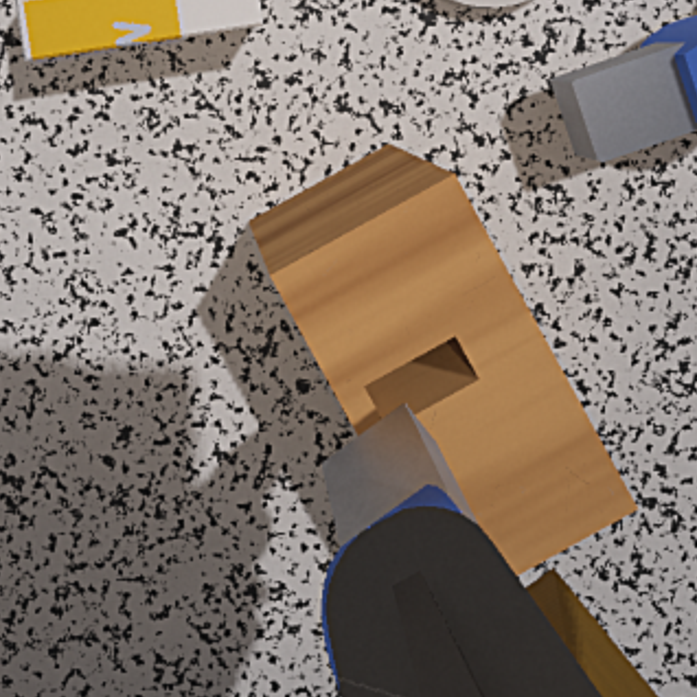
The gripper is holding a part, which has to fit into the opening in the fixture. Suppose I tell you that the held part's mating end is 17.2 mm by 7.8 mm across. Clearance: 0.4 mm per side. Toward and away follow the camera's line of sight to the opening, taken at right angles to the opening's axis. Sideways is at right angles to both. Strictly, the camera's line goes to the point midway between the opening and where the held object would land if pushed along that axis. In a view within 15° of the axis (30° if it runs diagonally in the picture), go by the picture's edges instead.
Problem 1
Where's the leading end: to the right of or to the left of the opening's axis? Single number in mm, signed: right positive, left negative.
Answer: -12
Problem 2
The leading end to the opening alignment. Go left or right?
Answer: Right
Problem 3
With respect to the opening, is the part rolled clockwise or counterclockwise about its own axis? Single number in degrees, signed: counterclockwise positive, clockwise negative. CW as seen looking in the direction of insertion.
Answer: 10
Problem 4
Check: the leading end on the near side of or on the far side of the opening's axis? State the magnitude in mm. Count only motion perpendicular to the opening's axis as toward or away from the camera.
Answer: Far side, 2 mm
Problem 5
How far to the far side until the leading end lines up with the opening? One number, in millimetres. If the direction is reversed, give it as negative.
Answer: -2
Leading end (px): (377, 450)
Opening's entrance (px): (421, 382)
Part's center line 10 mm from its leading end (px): (393, 494)
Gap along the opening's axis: 5 mm
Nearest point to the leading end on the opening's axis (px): (433, 399)
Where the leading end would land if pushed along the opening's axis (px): (367, 431)
